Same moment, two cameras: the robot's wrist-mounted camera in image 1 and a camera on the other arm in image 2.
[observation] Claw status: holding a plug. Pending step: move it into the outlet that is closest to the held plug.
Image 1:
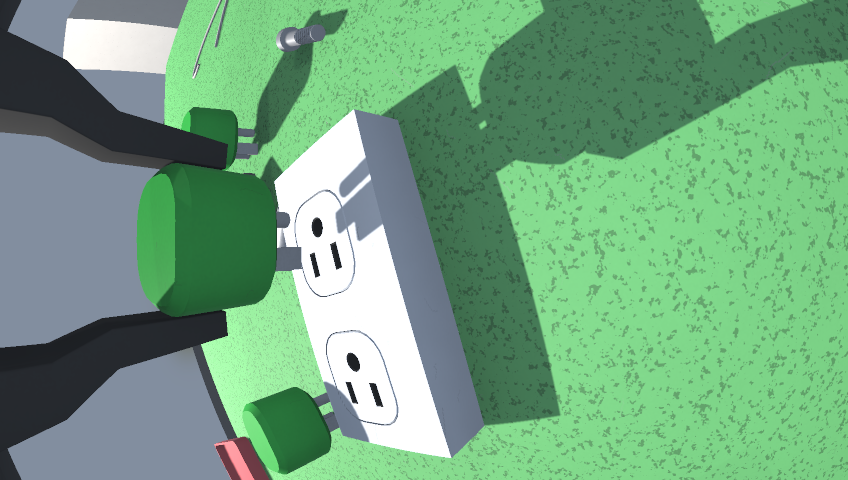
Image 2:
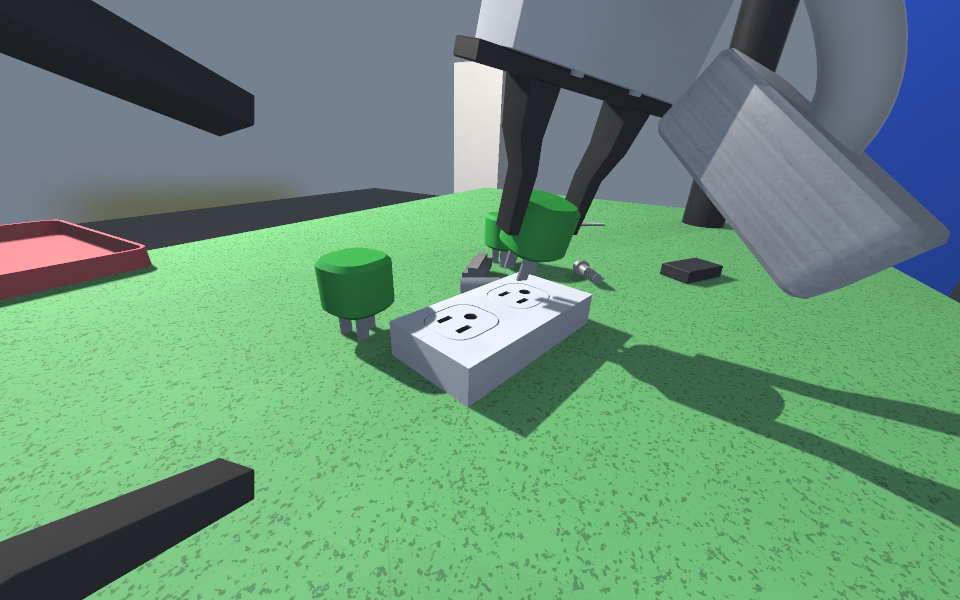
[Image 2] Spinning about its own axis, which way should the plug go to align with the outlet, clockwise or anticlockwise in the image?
It should go anticlockwise.

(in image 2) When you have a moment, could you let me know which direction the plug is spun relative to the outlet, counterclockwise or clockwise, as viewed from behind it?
Clockwise

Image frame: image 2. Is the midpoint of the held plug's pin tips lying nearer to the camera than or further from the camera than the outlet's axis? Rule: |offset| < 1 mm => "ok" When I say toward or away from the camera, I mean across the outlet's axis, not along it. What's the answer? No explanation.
Further

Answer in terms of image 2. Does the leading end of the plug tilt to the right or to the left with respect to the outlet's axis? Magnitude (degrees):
Left, 12.3 degrees

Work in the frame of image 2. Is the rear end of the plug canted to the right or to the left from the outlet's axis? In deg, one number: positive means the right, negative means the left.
12.3

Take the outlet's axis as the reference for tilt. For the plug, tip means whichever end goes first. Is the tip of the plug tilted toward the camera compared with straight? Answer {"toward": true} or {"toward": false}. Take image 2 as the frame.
{"toward": false}
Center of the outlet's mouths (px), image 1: [321, 245]
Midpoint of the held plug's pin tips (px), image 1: [286, 239]
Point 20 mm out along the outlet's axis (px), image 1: [264, 251]
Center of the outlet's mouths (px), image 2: [518, 294]
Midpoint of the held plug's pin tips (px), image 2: [522, 273]
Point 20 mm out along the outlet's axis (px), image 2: [521, 260]
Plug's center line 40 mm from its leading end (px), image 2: [546, 204]
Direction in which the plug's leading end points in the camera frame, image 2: [-0.23, 0.81, 0.54]
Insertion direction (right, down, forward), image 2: [-0.04, 0.91, 0.41]
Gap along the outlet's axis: 12 mm
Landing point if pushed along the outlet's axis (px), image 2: [520, 292]
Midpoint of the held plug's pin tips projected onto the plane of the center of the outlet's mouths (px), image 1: [317, 236]
